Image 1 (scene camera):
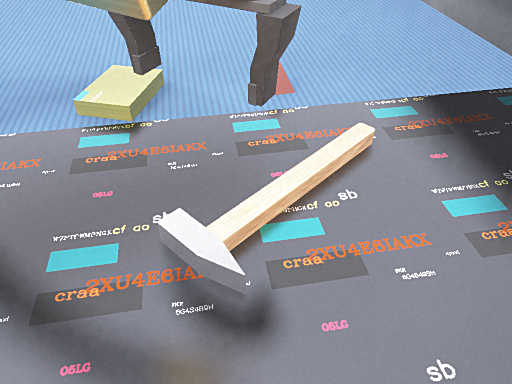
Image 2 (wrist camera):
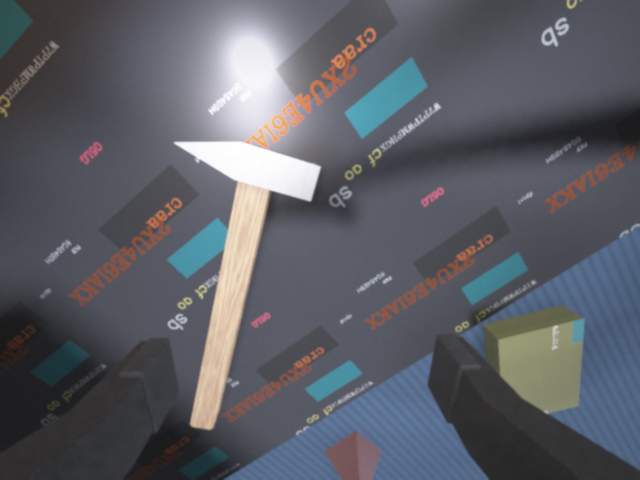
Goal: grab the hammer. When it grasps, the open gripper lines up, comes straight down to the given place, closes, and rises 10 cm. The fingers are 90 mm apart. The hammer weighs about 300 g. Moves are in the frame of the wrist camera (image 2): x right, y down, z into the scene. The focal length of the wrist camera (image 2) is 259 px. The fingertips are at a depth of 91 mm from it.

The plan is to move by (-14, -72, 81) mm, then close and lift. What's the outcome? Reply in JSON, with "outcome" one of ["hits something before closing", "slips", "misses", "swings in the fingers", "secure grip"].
{"outcome": "secure grip"}

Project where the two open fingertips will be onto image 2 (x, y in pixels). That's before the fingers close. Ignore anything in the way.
(223, 195) and (359, 197)

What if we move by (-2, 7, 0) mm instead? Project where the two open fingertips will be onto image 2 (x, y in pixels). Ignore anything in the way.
(168, 387) and (424, 381)

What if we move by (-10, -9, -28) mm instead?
(64, 383) and (437, 375)

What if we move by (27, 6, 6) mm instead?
(257, 374) and (493, 369)

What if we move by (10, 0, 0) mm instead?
(204, 365) and (458, 360)

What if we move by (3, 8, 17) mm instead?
(206, 365) and (421, 361)

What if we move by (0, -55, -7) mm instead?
(162, 202) and (440, 205)

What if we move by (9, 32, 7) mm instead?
(210, 442) and (447, 434)
